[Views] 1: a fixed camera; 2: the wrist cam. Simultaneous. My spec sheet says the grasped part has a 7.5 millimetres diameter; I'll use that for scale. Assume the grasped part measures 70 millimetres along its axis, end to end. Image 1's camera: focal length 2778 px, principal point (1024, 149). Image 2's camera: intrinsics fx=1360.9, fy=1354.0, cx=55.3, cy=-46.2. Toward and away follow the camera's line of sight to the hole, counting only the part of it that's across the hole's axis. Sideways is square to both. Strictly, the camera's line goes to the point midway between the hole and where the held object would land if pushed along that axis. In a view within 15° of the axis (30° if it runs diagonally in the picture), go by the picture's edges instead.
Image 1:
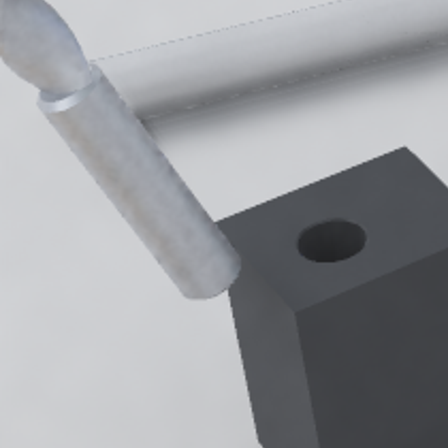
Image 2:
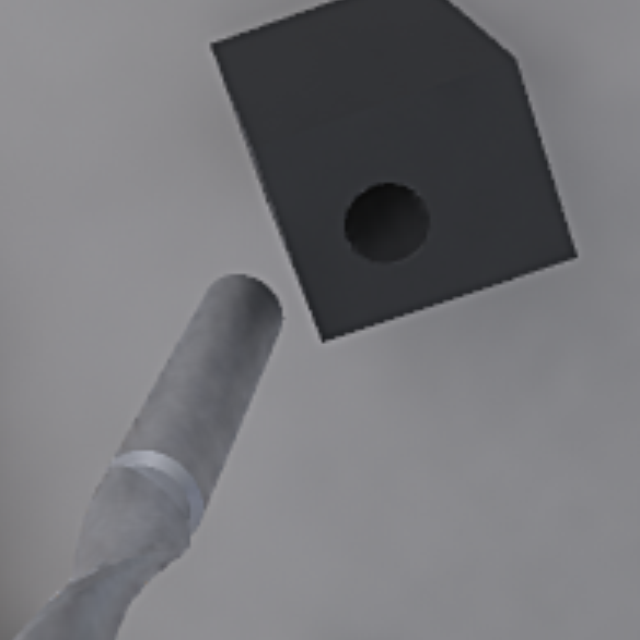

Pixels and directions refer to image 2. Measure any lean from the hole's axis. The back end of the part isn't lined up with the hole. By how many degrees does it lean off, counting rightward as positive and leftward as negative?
-18°
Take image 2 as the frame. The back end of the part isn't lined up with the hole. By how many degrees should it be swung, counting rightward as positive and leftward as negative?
+18°
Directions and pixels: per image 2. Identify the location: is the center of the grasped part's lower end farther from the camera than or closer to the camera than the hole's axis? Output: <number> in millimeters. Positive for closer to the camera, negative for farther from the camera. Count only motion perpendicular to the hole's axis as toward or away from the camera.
-1.0
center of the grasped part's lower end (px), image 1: (214, 279)
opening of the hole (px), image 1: (332, 240)
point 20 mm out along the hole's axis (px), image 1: (308, 100)
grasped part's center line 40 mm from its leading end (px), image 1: (20, 23)
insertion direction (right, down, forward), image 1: [-0.01, 0.80, 0.59]
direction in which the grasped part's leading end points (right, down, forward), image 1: [0.31, 0.69, 0.65]
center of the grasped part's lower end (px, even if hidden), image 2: (244, 308)
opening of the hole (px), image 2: (387, 224)
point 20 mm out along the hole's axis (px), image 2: (449, 327)
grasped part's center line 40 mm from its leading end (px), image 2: (112, 579)
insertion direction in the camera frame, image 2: [0.00, -0.21, 0.98]
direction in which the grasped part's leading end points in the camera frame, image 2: [0.34, -0.20, 0.92]
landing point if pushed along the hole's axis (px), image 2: (240, 294)
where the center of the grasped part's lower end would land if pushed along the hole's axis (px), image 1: (218, 299)
